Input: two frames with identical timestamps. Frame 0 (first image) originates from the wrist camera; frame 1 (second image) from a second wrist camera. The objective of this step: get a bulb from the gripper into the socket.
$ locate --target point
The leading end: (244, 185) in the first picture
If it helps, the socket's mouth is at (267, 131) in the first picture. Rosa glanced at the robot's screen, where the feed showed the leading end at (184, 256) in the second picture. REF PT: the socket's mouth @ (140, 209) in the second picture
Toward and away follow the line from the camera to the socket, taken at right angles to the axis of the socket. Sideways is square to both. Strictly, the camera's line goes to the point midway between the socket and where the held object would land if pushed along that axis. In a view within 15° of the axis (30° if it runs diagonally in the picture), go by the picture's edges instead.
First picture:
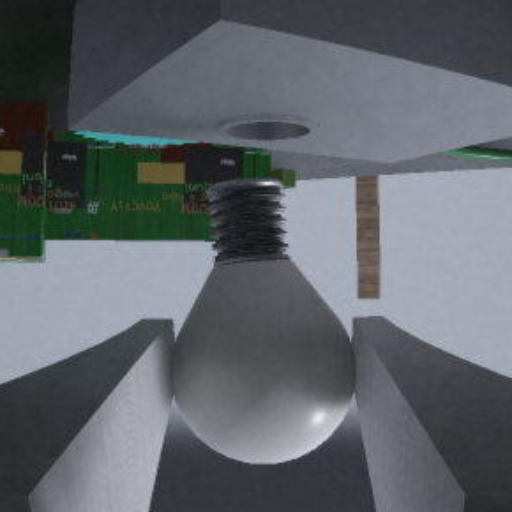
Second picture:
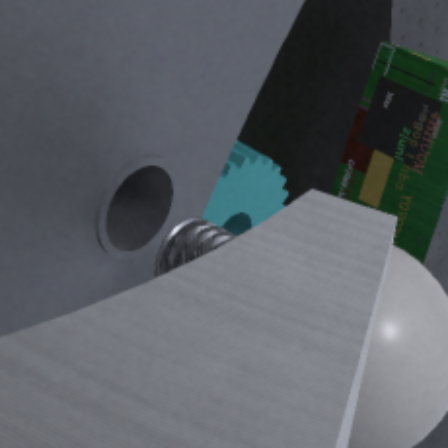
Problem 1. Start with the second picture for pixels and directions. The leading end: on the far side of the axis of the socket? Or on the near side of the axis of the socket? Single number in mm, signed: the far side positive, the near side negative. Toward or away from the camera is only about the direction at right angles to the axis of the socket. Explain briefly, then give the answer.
The second picture: leading end at (184, 256), socket at (140, 209)
The first picture: leading end at (244, 185), socket at (267, 131)
Let g be the gap along the axis, d the offset away from the second picture's camera, and s the offset downward in the second picture
s ≈ 2.7 mm
In the second picture it looks 11.7 mm out along the axis: 0.79 g + 0.62 d - 0.01 s = 11.7
In the first picture it looks -5.0 mm across the axis (right is positive): -0.71 d - 0.71 s = -5.0
Solving: g = 11.4 mm, d = 4.3 mm
Final answer: 4.3
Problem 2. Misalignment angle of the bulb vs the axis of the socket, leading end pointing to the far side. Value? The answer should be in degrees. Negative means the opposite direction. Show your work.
If it were straight, the bulb would be seen about 56° from end-on
It's seen about 51° from end-on
Its tail end leans 56 - 51 = 5° to the near side, so its leading end points to the far side
Final answer: 5
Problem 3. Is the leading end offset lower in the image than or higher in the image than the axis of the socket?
lower
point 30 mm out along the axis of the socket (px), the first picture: (268, 272)
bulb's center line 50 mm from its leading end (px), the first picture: (268, 421)
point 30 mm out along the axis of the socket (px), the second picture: (254, 283)
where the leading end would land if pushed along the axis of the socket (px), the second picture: (144, 228)
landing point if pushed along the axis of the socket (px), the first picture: (244, 132)
